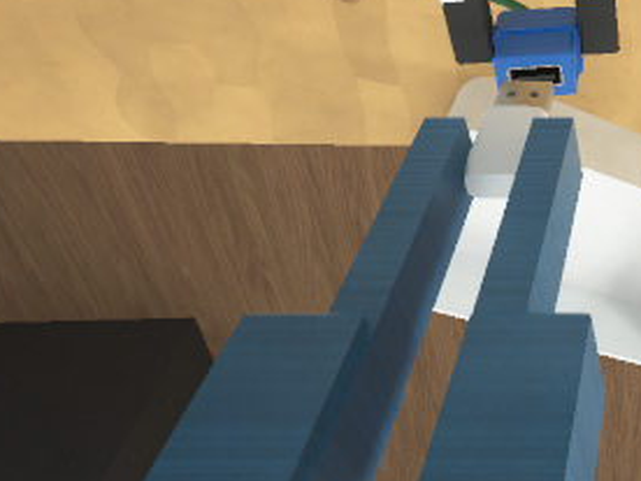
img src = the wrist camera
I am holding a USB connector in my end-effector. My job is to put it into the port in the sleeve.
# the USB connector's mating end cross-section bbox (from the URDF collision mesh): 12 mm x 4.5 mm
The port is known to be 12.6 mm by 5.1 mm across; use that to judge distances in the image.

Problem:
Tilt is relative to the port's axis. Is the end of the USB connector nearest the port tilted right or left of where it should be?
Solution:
right

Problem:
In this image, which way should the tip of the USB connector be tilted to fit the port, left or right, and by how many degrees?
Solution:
Left, 6 degrees

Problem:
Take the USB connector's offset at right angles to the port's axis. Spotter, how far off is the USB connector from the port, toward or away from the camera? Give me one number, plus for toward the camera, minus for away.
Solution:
+1.1 mm

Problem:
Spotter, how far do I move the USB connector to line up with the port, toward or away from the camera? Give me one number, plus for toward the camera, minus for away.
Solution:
-1.1 mm

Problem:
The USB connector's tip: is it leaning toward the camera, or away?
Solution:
toward

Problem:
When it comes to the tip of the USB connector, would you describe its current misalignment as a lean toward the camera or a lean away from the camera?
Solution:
Toward

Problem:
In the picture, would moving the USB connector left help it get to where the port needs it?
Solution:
No

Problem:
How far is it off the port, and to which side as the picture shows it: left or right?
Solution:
1.2 mm to the left

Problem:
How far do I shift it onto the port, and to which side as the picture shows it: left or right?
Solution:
1.2 mm to the right
